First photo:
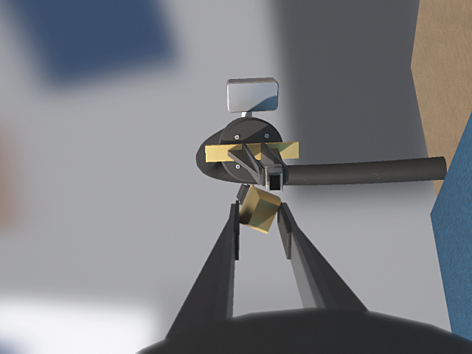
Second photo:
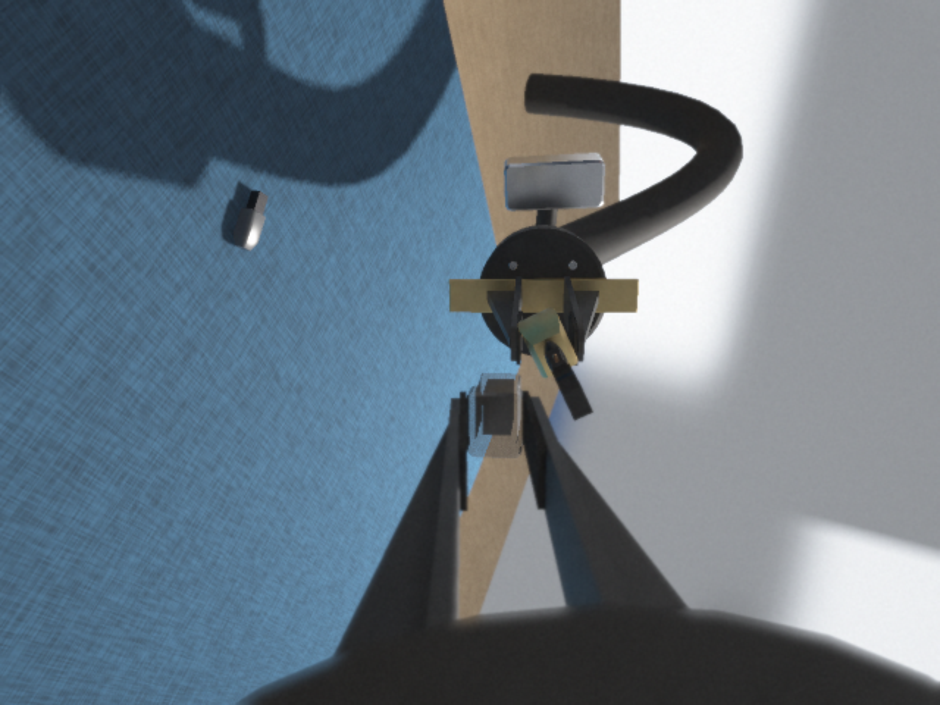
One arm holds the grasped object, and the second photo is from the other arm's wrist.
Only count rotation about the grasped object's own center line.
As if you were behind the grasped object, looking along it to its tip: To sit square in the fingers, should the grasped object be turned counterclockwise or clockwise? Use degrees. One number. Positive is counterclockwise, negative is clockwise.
+25
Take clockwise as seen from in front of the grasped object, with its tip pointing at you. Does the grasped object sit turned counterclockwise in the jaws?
yes
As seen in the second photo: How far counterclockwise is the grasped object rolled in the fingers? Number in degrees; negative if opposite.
+25
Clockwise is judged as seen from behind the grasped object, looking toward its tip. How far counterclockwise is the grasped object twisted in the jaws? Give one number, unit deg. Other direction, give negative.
-25
